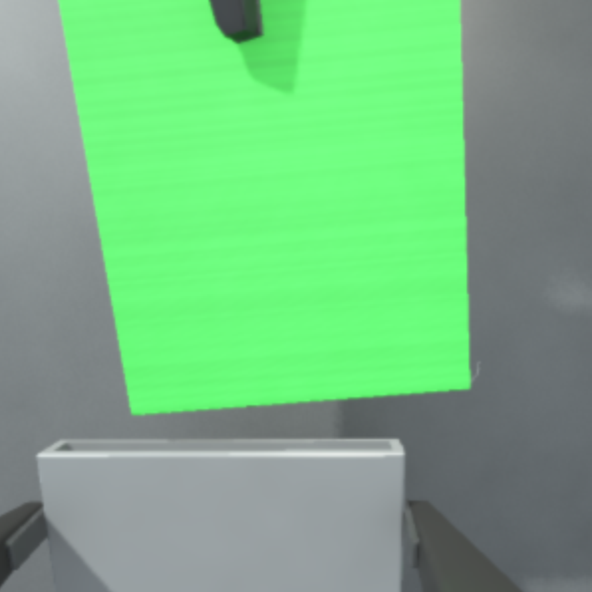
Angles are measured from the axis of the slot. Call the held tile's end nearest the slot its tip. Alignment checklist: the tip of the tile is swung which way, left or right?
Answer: right

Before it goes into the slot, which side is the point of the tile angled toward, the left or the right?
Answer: It's angled toward the right.

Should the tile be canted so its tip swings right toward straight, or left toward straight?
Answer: Left

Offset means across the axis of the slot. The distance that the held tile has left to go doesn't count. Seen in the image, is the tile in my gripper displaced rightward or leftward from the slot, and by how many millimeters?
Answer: Rightward, 15.3 mm
